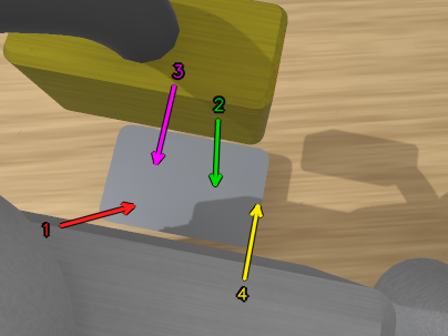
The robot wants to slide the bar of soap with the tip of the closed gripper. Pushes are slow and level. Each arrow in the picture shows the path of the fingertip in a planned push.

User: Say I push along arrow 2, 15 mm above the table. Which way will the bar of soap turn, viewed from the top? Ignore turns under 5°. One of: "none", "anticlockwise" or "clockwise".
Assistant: clockwise

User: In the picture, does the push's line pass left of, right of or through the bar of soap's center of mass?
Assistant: Right of it

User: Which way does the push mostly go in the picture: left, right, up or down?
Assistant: down

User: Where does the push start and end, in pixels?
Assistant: From (218, 120) to (215, 184)
